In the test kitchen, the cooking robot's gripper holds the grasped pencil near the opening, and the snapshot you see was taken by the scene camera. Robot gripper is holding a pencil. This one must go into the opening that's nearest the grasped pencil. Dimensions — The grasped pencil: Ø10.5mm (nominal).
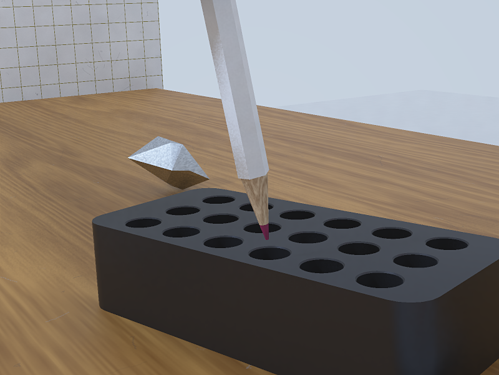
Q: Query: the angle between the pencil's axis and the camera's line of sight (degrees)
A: 67.8 degrees

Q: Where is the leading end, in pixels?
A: (267, 239)

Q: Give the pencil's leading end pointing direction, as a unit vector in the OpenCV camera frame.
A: [0.19, 0.93, 0.31]

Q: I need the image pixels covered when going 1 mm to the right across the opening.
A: 2.9

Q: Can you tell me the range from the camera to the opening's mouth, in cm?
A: 25.9 cm

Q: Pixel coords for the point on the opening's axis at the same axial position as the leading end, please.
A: (269, 233)

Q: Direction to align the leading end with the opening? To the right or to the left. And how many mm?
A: right, 1 mm

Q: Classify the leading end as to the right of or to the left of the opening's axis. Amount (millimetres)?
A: left, 1 mm

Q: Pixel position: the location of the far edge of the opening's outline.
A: (269, 246)

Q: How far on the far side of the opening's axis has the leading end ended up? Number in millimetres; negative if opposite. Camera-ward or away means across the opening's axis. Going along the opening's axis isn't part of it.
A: -7

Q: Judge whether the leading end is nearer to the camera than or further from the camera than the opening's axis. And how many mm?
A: nearer, 7 mm

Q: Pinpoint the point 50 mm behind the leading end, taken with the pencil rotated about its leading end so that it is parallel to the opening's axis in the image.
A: (262, 87)

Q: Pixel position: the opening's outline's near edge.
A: (269, 259)

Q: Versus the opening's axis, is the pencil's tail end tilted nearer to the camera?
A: yes

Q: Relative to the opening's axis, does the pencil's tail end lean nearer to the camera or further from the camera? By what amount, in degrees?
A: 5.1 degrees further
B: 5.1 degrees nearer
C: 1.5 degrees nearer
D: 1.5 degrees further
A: B

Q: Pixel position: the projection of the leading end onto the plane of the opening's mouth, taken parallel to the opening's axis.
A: (267, 259)

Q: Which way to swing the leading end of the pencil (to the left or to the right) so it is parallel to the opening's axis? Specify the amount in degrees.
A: left, 9.2 degrees
